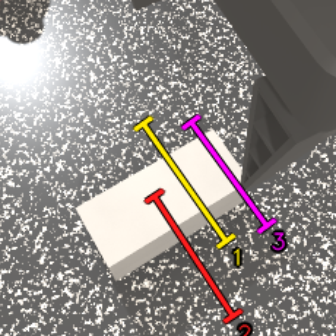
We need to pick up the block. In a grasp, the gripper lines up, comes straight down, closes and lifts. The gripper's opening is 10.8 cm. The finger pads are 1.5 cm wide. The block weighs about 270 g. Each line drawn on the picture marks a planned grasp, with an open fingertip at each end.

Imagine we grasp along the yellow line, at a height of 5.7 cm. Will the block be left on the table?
Yes.
